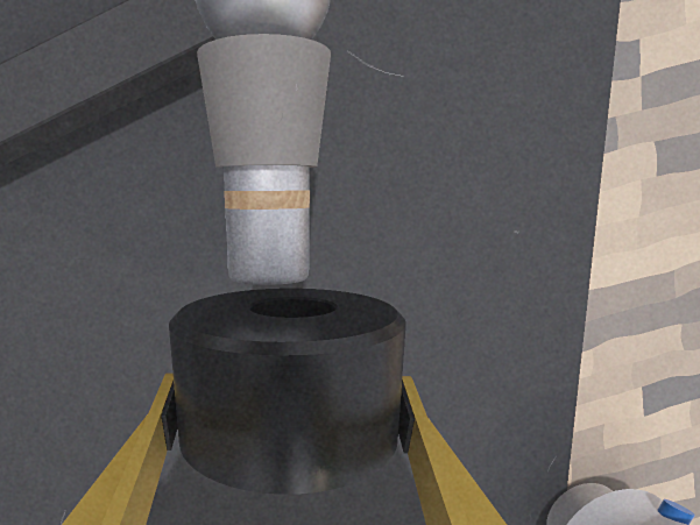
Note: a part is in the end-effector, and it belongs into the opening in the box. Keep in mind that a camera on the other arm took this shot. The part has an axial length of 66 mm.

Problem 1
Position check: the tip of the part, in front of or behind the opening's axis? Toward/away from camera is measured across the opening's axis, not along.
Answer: behind
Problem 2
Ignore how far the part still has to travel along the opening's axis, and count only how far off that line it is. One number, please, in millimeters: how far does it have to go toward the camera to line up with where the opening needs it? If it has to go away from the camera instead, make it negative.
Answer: +4.3 mm
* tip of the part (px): (268, 277)
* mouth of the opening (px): (292, 306)
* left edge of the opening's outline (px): (250, 306)
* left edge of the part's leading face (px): (230, 278)
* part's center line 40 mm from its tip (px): (264, 72)
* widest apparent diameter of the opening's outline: 84 px
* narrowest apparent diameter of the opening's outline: 20 px
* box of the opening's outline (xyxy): [250, 297, 335, 316]
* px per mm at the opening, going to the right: 4.7
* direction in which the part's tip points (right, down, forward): [0.01, 0.95, 0.32]
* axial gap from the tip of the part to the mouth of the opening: 5.4 mm
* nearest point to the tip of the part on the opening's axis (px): (292, 281)
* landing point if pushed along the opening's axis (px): (269, 302)
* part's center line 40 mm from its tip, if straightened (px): (264, 72)
